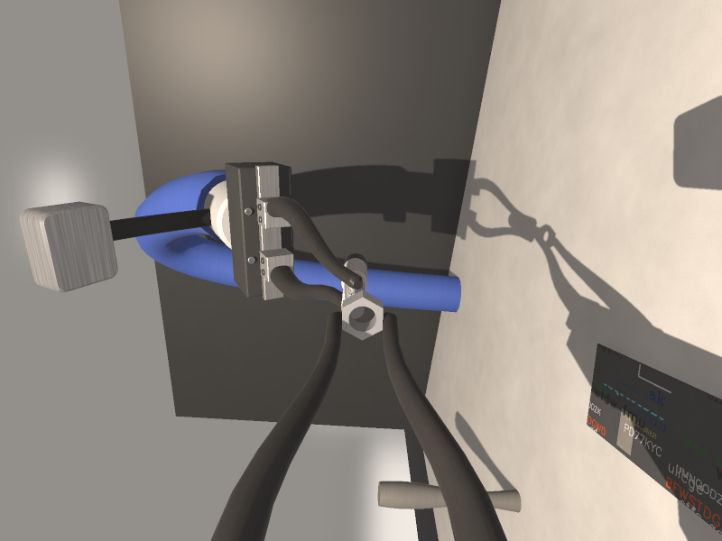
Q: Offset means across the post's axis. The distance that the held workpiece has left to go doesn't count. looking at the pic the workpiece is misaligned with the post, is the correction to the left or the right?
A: to the left
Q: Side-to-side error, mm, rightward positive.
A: 4 mm
